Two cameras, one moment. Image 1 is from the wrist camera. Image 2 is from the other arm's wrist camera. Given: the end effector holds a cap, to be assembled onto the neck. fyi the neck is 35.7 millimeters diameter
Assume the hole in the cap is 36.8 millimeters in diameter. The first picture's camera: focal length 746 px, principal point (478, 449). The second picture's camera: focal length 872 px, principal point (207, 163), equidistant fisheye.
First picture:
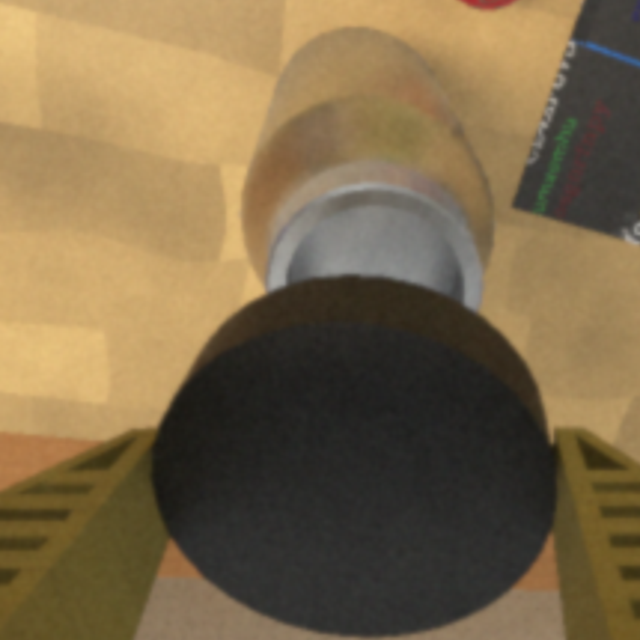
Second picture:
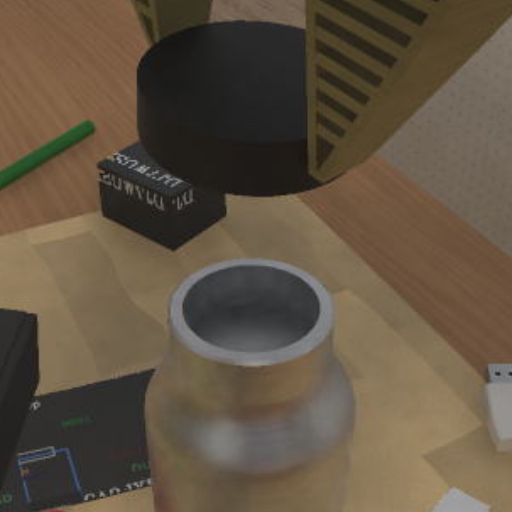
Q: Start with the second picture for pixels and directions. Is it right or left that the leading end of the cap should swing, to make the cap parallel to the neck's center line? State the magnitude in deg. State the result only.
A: Right, 3°

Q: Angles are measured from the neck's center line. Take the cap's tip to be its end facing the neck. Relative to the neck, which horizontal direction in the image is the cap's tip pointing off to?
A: Left

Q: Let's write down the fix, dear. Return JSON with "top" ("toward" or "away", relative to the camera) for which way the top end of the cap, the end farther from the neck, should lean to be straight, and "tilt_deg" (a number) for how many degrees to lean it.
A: {"top": "away", "tilt_deg": 6}

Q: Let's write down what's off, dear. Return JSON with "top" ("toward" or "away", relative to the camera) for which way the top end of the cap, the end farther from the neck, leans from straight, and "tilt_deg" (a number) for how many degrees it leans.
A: {"top": "toward", "tilt_deg": 6}

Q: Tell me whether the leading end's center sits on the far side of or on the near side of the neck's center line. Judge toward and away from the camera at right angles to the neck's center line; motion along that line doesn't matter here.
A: Near side

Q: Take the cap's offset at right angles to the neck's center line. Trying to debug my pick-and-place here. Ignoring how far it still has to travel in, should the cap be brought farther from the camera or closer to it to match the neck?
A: Farther
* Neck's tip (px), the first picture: (376, 294)
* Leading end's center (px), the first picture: (368, 443)
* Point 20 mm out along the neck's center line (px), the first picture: (382, 354)
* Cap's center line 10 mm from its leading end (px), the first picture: (359, 498)
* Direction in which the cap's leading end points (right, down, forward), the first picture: [-0.02, -0.58, 0.81]
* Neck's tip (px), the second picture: (251, 306)
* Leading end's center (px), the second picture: (251, 126)
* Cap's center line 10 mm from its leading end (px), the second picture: (254, 79)
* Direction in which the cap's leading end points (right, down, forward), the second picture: [-0.03, 0.80, 0.59]
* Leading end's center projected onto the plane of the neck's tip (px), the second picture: (250, 316)
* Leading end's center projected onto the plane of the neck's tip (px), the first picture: (360, 282)

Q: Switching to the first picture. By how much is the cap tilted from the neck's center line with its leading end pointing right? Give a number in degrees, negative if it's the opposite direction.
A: +7

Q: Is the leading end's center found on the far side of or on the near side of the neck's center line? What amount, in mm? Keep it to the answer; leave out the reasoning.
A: Near side, 2.2 mm

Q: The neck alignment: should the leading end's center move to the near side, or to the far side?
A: Far side
